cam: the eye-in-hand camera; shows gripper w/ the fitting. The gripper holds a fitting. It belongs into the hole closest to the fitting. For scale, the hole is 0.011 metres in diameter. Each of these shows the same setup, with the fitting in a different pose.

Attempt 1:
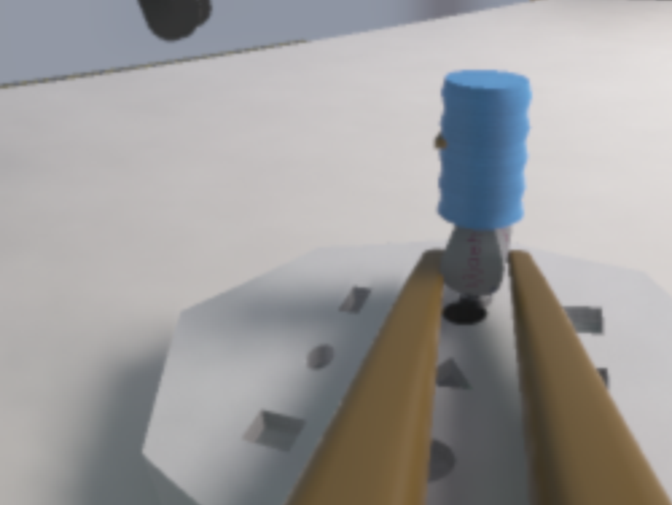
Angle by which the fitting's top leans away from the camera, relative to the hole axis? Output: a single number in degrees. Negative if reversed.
-0.1

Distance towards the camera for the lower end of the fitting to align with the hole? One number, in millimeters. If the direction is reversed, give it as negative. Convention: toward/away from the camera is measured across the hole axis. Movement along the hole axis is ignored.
5.5

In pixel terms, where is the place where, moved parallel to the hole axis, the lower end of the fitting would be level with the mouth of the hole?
[475, 302]

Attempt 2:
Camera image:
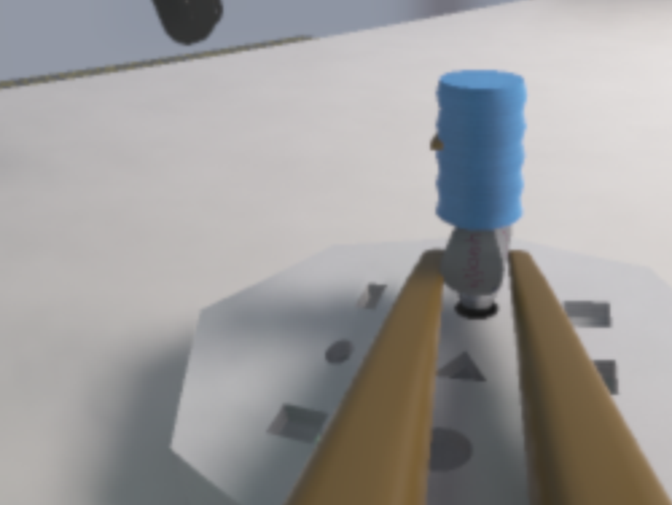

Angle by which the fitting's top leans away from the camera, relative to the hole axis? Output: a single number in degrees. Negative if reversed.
0.0

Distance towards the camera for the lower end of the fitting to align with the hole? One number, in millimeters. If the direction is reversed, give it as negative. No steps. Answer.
0.0

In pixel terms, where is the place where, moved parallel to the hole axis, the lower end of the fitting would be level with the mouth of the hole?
[476, 308]

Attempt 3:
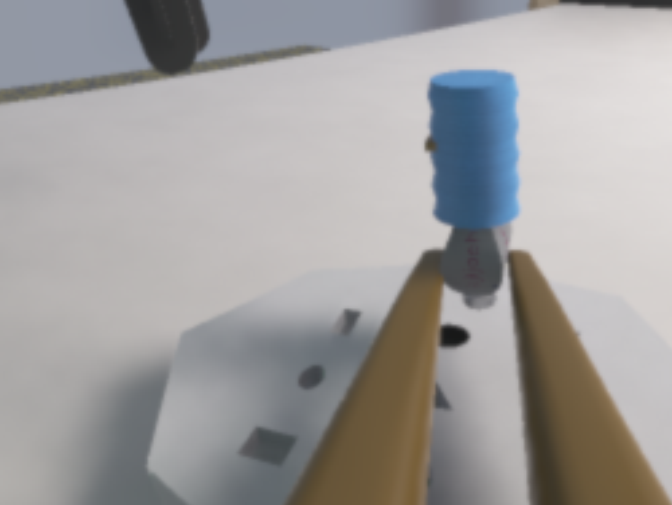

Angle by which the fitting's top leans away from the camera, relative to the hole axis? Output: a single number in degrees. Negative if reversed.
-0.1

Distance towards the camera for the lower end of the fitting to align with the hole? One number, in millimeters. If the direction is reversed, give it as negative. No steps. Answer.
-0.3

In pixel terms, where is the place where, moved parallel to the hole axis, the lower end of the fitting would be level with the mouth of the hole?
[478, 336]

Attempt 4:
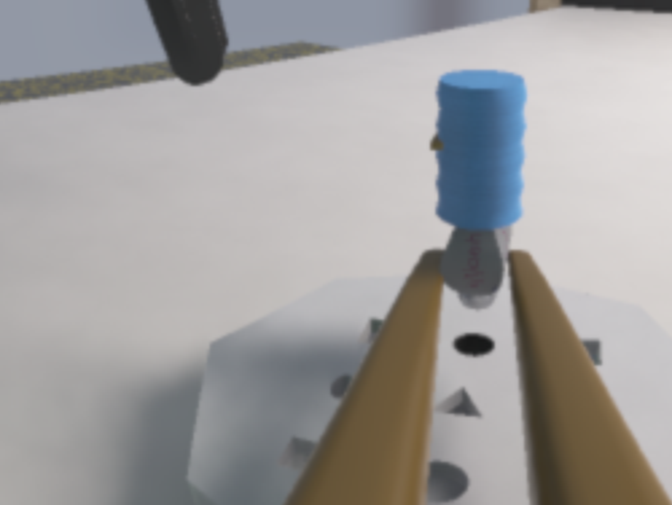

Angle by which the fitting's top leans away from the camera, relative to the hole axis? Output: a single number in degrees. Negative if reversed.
-0.8

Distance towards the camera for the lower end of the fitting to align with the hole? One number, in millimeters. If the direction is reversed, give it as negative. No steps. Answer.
-3.1

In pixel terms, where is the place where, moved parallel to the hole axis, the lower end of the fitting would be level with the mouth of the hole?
[474, 350]
